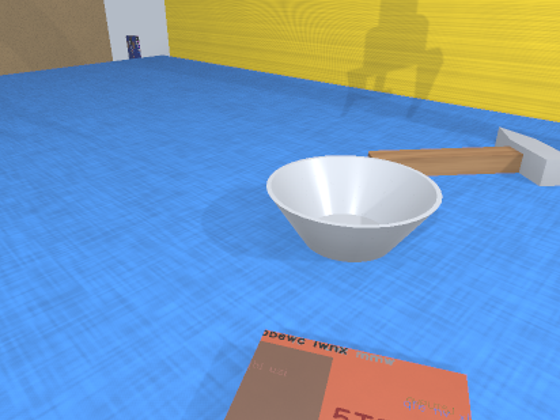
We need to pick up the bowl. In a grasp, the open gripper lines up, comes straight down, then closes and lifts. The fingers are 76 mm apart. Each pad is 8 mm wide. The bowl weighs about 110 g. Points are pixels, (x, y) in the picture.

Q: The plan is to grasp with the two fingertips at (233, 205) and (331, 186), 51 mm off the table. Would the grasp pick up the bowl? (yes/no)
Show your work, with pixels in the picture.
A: Way in: clear.
Between the pads: nothing. They close 5 mm short of it.
Answer: no
